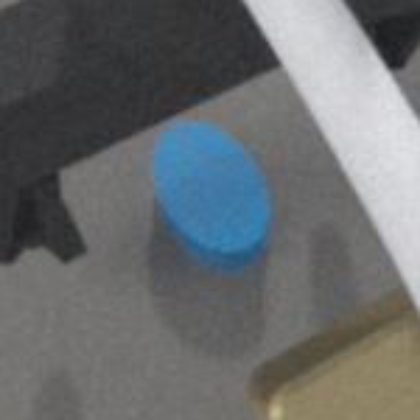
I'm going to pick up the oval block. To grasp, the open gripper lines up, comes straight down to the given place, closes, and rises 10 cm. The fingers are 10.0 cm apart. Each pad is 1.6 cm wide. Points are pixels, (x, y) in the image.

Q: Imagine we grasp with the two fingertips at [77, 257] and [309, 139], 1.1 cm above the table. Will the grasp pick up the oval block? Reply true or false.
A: true
